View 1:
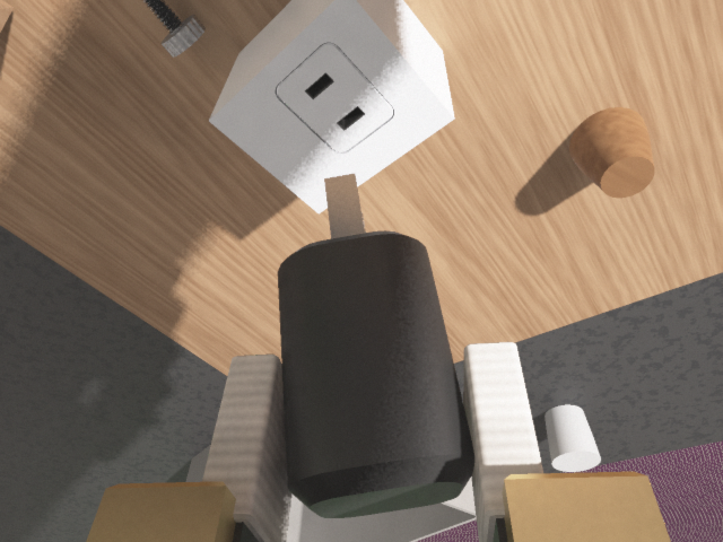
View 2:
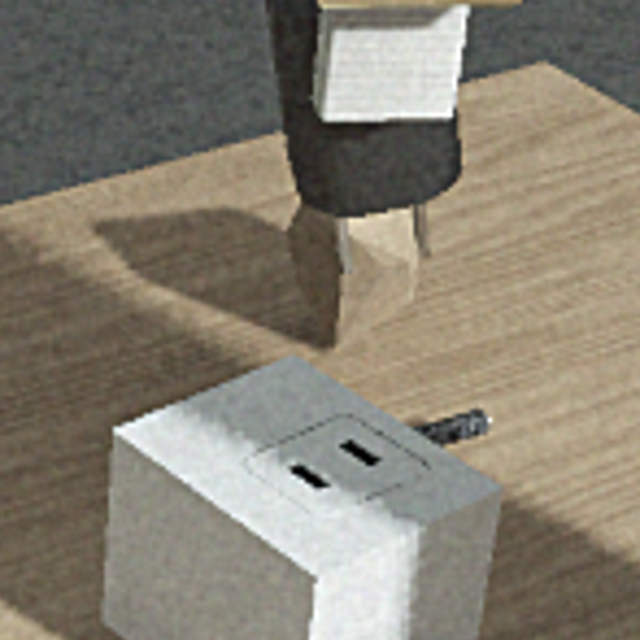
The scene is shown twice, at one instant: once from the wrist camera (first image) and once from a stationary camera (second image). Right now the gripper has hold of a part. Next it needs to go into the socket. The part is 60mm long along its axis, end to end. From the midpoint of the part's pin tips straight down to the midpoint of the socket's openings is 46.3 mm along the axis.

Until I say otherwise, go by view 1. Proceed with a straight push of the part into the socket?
No. Swing the part's rear end 10.3 degrees left and 10.7 degrees closer to the camera, pivoting on its tip. Twist it 34.1 degrees counterclockwise, as seen from its rear end. Shift the part 0.46 cm left and 0.39 cm farther from the camera. Then slide it straight in.
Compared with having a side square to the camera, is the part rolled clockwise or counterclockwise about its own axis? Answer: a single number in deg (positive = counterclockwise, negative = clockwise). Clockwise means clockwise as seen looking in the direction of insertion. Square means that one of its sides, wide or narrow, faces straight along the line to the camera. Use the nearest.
3.1
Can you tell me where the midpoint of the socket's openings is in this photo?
(335, 102)
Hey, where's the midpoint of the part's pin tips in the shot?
(344, 197)
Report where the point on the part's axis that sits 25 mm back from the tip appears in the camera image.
(359, 299)
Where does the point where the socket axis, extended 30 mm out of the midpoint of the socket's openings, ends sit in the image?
(327, 165)
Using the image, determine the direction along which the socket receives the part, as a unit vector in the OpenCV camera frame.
[0.03, -0.71, 0.70]
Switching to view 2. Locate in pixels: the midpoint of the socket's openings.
(334, 465)
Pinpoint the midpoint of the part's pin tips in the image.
(384, 256)
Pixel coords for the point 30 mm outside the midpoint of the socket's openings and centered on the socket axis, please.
(352, 322)
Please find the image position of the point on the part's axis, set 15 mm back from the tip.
(376, 184)
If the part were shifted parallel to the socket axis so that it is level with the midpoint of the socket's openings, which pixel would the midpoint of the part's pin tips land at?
(354, 482)
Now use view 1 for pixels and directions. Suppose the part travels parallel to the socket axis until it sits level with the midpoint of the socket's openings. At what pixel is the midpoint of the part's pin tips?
(353, 92)
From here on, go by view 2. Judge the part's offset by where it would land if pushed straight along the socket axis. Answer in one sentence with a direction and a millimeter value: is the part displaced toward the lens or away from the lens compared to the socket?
It is displaced 4.6 mm toward the lens.
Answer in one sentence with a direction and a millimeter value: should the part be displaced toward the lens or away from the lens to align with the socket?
It should be displaced 4.6 mm away from the lens.
